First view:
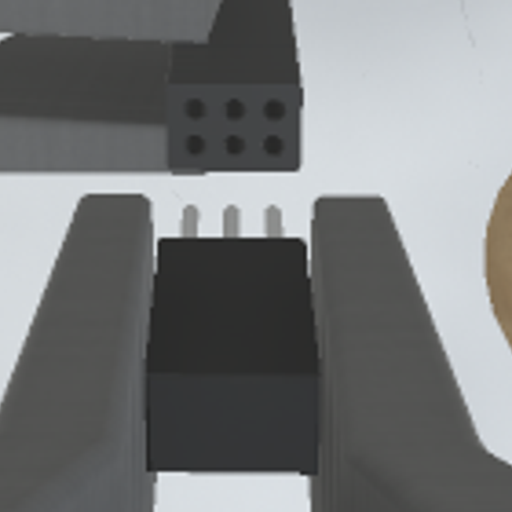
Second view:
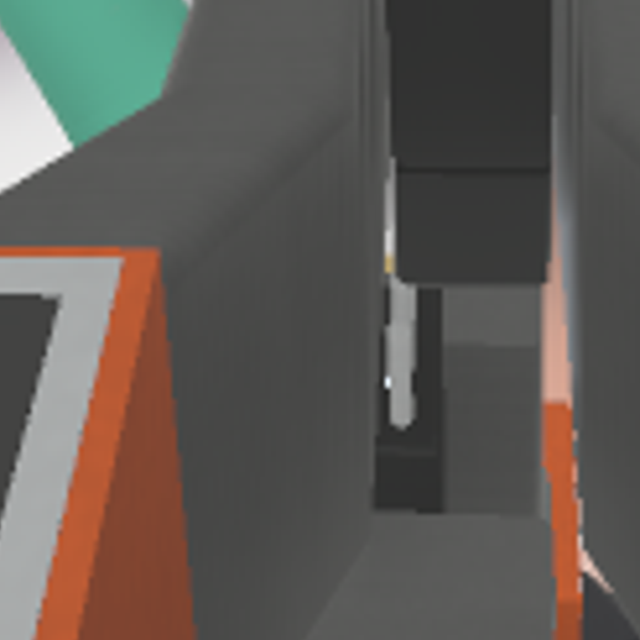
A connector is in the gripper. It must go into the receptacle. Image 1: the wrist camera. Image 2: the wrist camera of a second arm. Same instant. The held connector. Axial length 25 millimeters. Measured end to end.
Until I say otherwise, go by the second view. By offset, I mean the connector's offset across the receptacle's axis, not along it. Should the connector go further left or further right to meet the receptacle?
right
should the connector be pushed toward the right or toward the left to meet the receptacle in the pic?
toward the right
